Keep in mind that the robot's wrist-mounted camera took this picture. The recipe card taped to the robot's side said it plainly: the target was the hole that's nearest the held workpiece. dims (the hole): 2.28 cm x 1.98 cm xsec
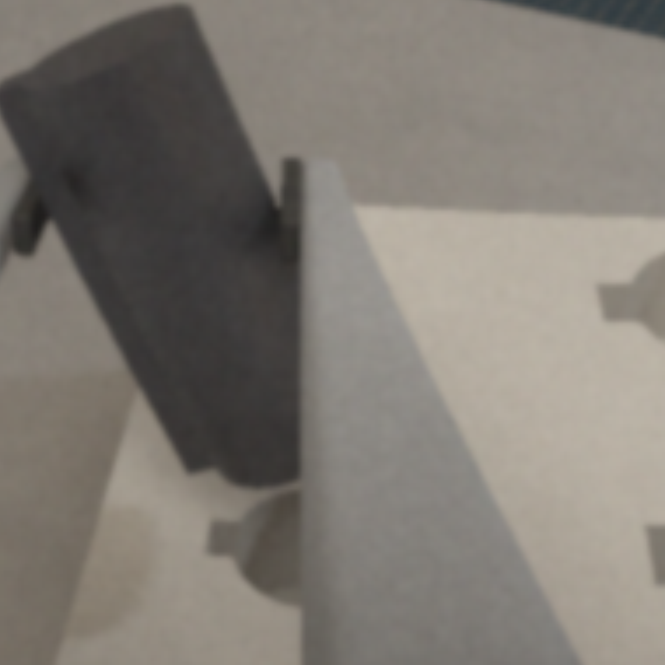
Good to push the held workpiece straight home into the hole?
No. Tilt the held workpiece's back end 23° right and 7° toward the camera, pivoting on its lower end. Roll it 6° clockwise, as seen from its back end. Move the held workpiece 3.4 mm right and 2.9 mm toward the camera. Then push it straight in.
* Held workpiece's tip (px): [290, 433]
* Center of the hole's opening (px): [315, 546]
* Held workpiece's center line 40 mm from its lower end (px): [142, 127]
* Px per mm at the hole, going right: 8.4
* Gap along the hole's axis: 16.3 mm
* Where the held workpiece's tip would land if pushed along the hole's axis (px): [287, 527]
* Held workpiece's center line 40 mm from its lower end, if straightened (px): [299, 125]
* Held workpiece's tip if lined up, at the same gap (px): [319, 452]
